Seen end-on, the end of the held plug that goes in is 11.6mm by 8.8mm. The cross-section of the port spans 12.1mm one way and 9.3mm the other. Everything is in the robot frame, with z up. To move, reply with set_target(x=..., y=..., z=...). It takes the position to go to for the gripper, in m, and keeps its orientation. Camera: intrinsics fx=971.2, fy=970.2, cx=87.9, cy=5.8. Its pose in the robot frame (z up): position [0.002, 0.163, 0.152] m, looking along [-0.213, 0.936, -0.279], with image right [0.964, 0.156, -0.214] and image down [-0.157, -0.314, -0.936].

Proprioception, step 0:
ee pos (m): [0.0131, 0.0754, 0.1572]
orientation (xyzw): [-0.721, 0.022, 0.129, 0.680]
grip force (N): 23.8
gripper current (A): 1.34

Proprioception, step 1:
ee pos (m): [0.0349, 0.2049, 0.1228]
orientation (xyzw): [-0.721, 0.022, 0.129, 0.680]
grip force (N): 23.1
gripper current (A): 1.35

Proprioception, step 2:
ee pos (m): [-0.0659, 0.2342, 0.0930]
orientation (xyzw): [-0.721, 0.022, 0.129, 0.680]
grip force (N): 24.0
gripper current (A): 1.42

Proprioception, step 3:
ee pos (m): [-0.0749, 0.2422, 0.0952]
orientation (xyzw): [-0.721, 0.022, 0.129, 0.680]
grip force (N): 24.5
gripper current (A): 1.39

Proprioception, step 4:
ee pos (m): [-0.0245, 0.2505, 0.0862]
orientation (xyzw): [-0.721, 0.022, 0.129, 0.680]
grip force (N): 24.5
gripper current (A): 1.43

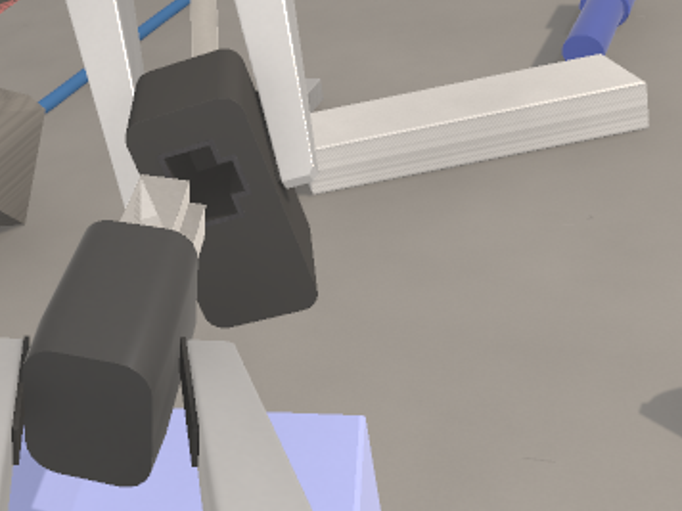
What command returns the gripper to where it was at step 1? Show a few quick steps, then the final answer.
Now at [-0.0245, 0.2505, 0.0862]
Move by [0.0594, -0.0456, 0.0366]
x: -0.0245 + 0.0594 = 0.0349
y: 0.2505 - 0.0456 = 0.2049
z: 0.0862 + 0.0366 = 0.1228
=> set_target(x=0.0349, y=0.2049, z=0.1228)
